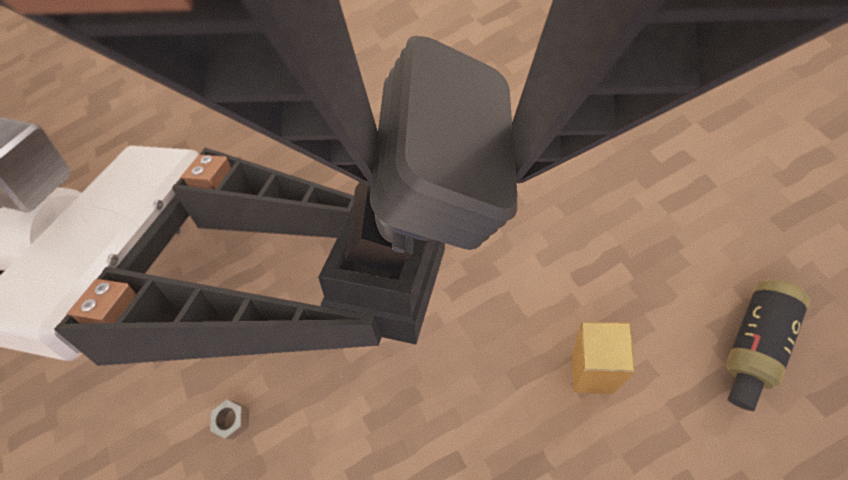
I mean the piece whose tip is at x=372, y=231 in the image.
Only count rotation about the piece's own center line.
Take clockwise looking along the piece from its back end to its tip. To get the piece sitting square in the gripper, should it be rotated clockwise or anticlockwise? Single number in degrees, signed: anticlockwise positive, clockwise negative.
2
